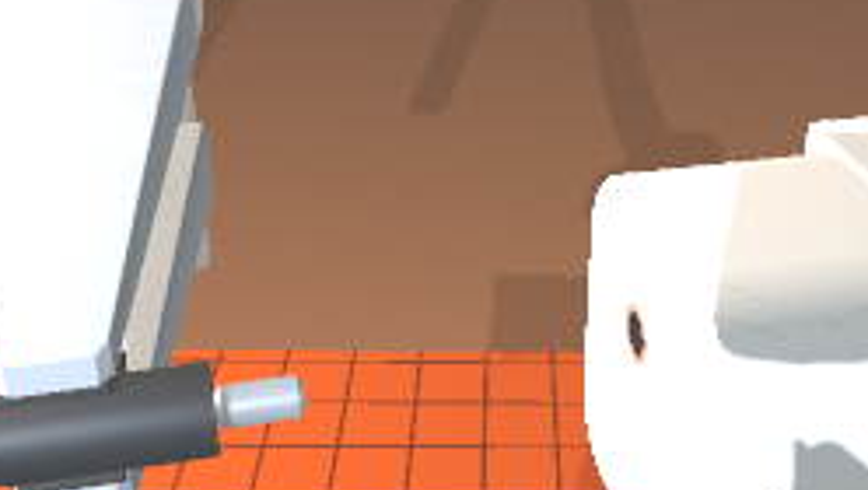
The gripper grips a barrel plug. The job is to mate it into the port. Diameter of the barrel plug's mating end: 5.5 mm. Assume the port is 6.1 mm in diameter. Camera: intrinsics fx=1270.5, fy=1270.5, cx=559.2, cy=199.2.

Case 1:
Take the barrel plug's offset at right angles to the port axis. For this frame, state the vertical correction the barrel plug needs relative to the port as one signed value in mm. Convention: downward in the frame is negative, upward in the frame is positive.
+1.8 mm
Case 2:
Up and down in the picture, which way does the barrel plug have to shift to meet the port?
Up
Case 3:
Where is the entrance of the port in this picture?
(635, 334)
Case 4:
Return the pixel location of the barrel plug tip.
(304, 395)
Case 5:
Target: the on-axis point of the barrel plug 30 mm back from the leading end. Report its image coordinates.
(53, 431)
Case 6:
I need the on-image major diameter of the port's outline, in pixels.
45 px
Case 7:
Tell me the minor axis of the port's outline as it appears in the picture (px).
14 px
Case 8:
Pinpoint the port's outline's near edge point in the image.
(642, 333)
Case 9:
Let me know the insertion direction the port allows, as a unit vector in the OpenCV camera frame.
[0.96, -0.10, 0.27]
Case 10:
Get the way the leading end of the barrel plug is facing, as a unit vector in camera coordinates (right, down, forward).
[0.96, -0.10, 0.27]
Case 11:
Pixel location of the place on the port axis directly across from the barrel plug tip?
(303, 380)
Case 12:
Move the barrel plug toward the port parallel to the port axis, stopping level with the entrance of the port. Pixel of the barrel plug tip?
(633, 348)
